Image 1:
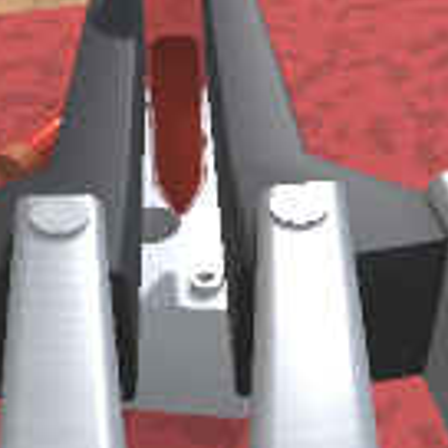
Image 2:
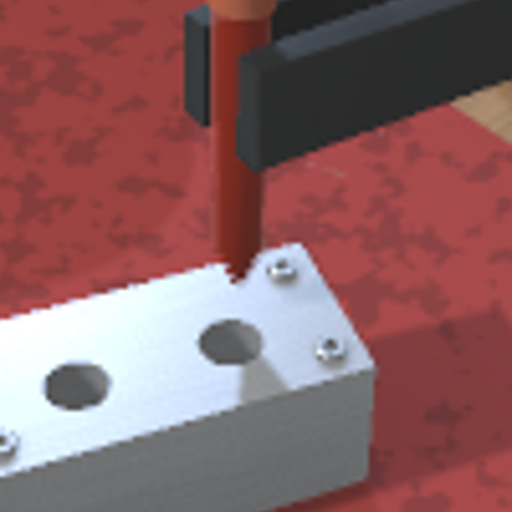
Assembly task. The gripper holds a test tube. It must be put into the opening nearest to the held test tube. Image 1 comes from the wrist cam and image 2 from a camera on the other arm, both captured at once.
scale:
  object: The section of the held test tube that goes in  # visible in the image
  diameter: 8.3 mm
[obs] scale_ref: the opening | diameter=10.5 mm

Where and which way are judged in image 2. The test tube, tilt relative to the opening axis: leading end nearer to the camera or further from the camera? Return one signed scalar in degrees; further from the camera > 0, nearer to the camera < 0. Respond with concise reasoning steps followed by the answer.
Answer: If it were straight, the test tube would be seen about 46° from end-on
It's seen about 50° from end-on
Its top leans 50 - 46 = 4° further from the camera, so its leading end points nearer to the camera
=> -4

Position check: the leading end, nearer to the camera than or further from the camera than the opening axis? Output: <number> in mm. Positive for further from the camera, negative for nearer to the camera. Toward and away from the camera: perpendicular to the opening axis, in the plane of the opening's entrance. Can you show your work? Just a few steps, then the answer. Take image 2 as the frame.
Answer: Image 2: leading end at (238,282), opening at (231,342)
Image 1: leading end at (180,214), opening at (148,225)
Let g be the gap along the axis, d the offset away from image 2's camera, and s the offset to the right in image 2
s ≈ 1.1 mm
In image 2 it looks 9.8 mm out along the axis: 0.69 g + 0.72 d = 9.8
In image 1 it looks 1.0 mm out along the axis: 0.77 g - 0.41 d - 0.48 s = 1.0
Solving: g = 6.1 mm, d = 7.8 mm
=> 7.8
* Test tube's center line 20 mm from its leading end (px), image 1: (177,118)
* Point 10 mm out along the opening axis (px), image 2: (231,298)
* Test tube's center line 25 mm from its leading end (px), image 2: (240,159)
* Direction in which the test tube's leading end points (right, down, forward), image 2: [-0.11, 0.78, 0.62]
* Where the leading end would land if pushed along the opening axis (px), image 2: (238,309)
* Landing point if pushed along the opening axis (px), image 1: (183,241)

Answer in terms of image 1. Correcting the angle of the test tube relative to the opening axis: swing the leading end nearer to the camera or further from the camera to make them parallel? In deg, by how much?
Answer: 3° nearer
